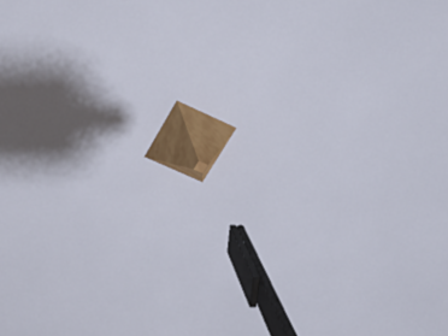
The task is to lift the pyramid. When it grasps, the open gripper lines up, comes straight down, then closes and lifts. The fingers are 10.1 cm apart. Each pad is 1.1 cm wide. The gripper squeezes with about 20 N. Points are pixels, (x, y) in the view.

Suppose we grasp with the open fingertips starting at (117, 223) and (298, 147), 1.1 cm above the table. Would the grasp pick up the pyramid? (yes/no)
no
